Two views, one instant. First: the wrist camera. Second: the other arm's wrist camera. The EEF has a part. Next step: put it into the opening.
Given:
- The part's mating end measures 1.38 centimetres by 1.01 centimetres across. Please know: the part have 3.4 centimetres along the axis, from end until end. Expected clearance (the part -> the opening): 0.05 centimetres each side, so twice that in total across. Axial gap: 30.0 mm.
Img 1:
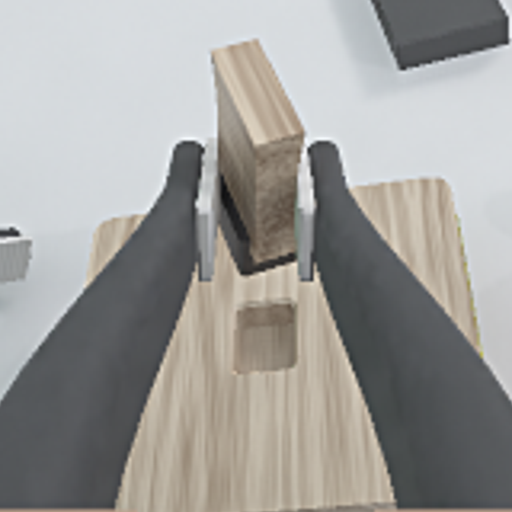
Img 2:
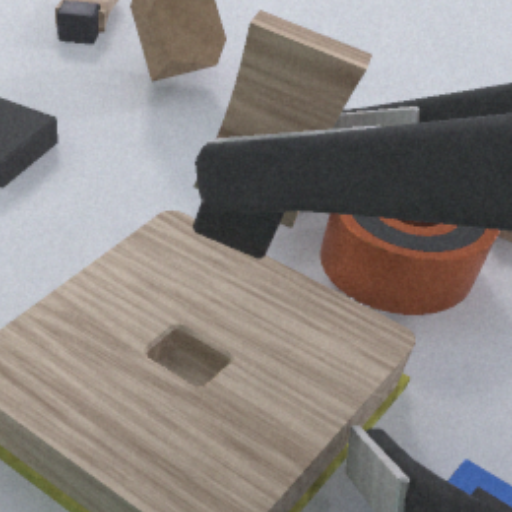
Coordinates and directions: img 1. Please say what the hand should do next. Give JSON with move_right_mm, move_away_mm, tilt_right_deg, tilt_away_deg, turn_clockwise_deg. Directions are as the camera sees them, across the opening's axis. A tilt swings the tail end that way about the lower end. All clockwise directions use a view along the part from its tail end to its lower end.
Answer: {"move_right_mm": -3.7, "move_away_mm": 4.4, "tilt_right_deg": -9, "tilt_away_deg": 10, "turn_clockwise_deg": 20}
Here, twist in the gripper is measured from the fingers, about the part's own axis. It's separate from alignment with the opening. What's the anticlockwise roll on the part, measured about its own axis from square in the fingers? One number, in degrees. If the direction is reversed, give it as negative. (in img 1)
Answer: 20
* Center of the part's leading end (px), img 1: (256, 236)
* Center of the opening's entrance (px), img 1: (263, 335)
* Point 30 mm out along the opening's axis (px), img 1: (228, 224)
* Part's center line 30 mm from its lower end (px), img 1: (256, 110)
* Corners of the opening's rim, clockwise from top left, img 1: (234, 306), (293, 299), (294, 366), (231, 372)
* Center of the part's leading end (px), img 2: (233, 233)
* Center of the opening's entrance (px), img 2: (188, 354)
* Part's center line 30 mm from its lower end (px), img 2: (300, 67)
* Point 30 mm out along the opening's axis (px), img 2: (202, 237)
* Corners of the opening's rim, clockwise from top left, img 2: (143, 352), (176, 324), (233, 357), (200, 387)
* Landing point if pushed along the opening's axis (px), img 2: (214, 350)
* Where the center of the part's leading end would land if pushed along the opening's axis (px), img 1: (288, 348)
